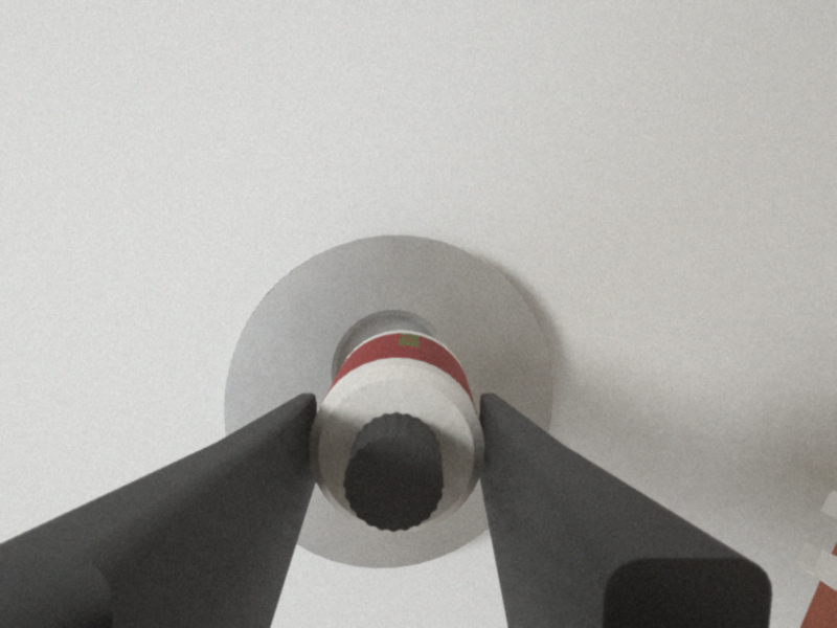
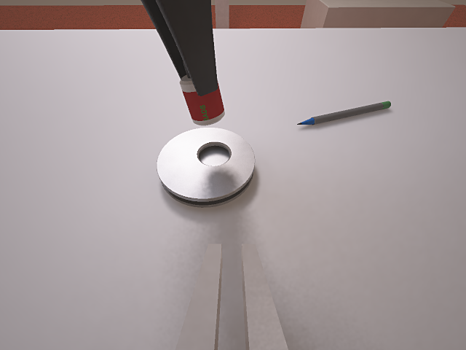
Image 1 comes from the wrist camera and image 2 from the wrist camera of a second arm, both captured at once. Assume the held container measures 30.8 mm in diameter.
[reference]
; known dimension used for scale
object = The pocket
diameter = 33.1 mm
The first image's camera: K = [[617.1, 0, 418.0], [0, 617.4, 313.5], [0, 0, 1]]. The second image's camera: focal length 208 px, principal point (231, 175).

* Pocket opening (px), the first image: (392, 371)
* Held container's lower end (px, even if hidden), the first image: (402, 393)
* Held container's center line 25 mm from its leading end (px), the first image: (398, 429)
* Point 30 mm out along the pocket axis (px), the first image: (418, 388)
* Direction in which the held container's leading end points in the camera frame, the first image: [0.00, -0.15, 0.99]
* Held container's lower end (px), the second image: (209, 118)
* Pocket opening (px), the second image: (214, 153)
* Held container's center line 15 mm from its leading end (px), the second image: (204, 102)
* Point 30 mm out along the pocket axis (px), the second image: (212, 130)
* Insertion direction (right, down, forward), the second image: [-0.01, 0.63, 0.77]
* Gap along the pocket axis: 39 mm
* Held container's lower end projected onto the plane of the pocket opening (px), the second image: (212, 149)
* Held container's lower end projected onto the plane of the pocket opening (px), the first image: (371, 369)

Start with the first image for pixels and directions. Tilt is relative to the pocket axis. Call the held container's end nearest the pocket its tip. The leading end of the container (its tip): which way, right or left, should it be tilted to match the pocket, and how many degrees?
Left, 15°

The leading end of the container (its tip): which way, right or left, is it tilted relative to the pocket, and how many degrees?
Right, 15°

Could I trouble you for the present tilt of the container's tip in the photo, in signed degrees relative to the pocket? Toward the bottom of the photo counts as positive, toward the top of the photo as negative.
-5°

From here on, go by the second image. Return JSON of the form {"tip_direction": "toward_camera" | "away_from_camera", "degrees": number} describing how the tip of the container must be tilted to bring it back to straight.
{"tip_direction": "away_from_camera", "degrees": 12}
